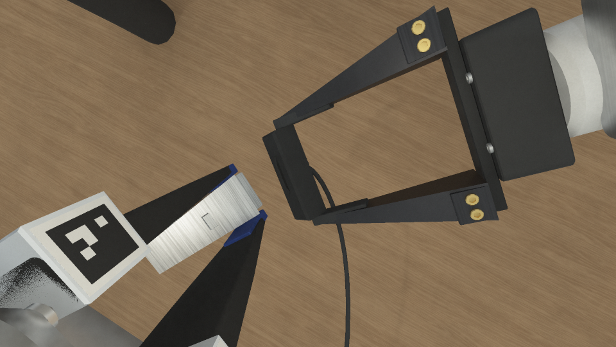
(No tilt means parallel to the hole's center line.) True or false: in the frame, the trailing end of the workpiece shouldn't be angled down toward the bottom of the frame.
True
